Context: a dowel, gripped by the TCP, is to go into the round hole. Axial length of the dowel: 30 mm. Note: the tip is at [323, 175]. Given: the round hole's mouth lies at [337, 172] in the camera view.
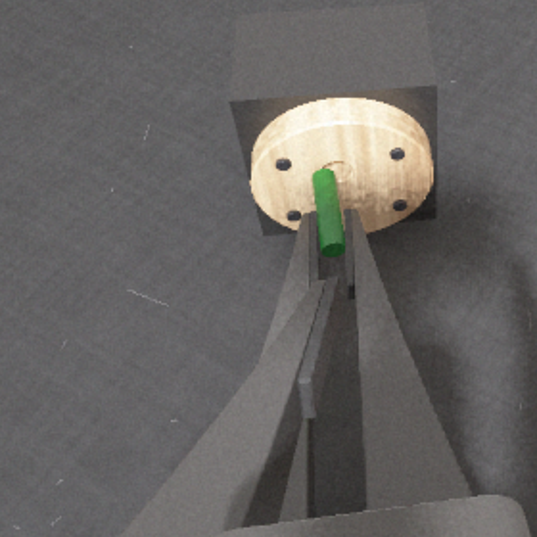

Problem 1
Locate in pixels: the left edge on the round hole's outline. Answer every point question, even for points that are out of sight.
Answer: [322, 172]
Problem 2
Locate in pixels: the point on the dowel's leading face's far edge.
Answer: [323, 183]
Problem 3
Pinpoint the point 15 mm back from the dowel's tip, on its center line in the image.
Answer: [328, 211]
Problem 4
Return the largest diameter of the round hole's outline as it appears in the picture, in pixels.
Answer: 29 px
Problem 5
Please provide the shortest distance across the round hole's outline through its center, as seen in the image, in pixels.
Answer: 18 px
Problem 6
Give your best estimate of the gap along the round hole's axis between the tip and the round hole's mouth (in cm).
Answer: 0.15 cm
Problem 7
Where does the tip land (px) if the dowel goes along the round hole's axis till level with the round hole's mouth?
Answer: [323, 172]
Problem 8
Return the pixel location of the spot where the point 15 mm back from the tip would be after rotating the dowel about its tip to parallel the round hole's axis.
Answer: [324, 211]
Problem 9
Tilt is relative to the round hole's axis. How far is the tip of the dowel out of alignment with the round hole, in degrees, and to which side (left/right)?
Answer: 5 degrees, left
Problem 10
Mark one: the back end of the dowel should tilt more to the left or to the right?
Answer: left
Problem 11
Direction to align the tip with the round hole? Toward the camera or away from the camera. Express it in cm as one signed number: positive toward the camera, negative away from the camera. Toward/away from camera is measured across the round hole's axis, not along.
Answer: -0.01
